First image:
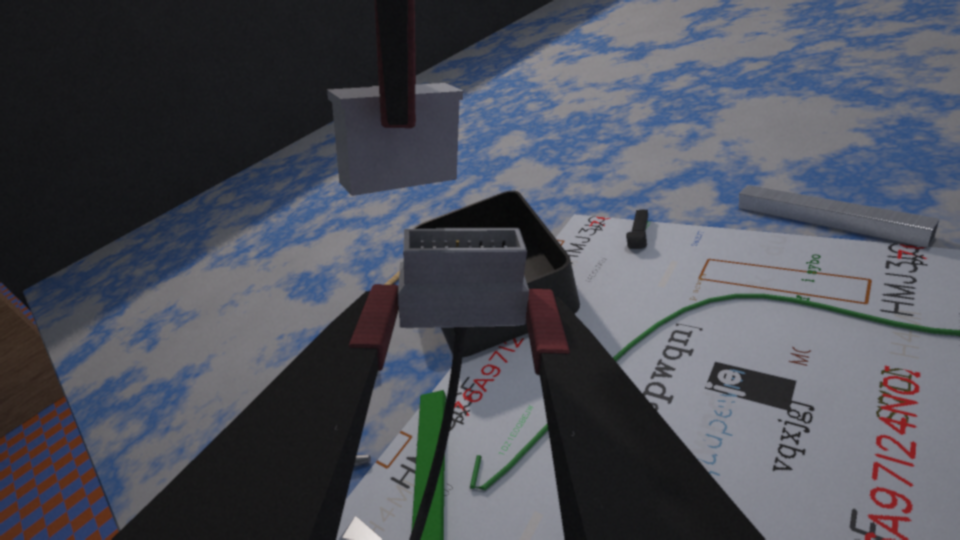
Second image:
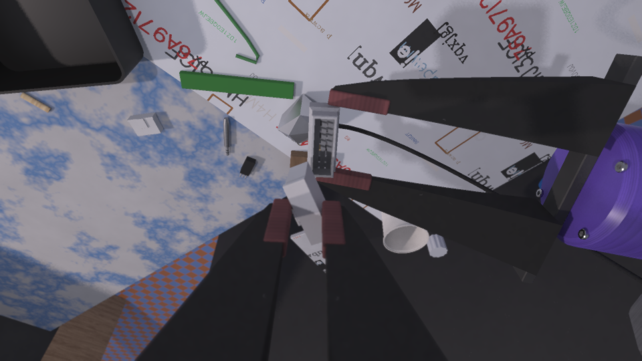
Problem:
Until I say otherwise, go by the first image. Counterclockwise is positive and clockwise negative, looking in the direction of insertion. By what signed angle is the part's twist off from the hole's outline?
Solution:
+25°

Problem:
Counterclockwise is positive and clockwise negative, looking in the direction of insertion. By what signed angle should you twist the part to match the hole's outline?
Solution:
-25°

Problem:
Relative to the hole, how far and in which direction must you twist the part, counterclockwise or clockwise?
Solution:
Twist it 25° clockwise.

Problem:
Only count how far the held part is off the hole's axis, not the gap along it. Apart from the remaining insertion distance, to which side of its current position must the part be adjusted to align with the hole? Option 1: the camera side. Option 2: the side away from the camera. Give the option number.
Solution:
1

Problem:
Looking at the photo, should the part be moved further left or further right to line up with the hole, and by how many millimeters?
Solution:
Further right, 15.9 mm

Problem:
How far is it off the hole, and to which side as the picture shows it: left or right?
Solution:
15.9 mm to the left

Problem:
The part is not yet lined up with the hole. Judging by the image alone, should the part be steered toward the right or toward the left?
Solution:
Toward the right

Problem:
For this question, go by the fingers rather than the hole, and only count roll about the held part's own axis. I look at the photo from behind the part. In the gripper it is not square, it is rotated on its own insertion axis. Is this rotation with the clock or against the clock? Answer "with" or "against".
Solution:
against

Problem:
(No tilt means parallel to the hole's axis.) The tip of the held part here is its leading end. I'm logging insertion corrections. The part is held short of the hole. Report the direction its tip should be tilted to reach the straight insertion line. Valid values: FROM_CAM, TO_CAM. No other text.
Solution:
FROM_CAM
